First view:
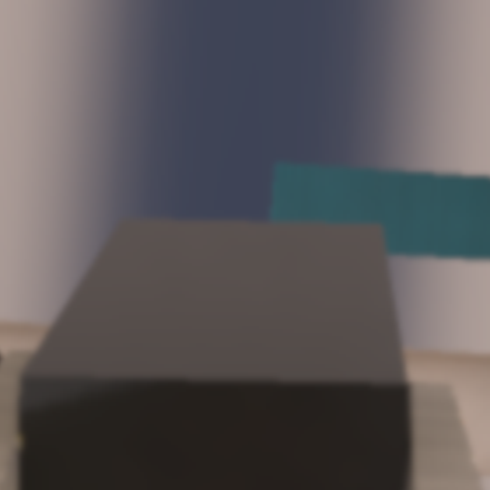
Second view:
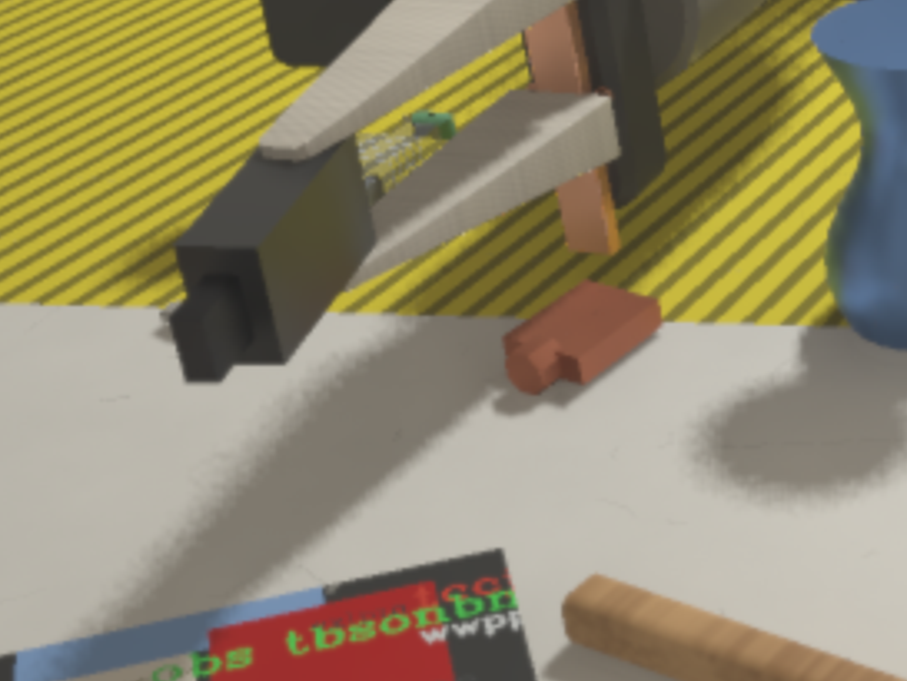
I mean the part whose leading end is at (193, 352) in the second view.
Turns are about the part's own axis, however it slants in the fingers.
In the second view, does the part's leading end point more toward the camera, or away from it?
toward

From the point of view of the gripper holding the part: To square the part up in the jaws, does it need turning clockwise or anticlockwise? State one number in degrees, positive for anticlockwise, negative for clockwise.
-3
